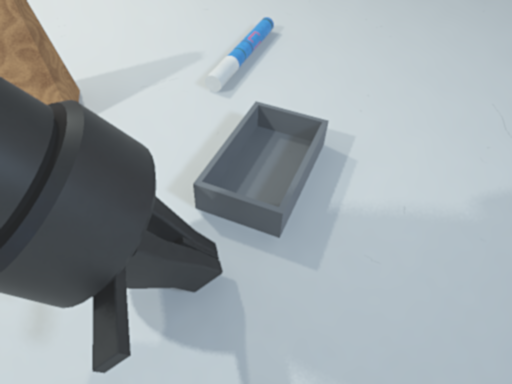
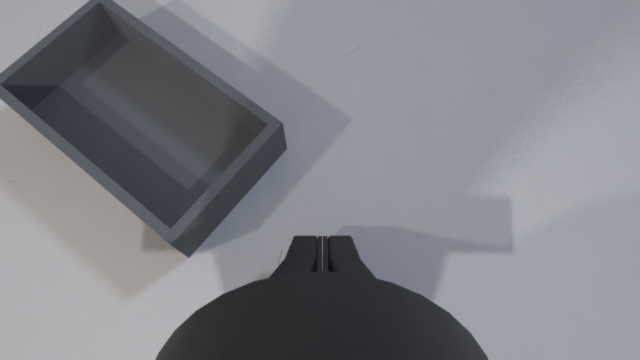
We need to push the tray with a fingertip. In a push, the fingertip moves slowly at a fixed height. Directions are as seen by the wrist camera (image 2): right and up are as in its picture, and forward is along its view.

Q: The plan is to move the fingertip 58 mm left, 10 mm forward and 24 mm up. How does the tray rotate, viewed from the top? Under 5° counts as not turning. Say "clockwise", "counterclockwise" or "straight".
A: clockwise

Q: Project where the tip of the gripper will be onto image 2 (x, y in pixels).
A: [175, 195]

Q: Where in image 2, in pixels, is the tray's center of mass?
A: [145, 122]

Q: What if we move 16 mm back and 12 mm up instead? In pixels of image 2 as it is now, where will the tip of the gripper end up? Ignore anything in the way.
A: [322, 235]

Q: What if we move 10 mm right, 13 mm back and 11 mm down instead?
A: [351, 303]
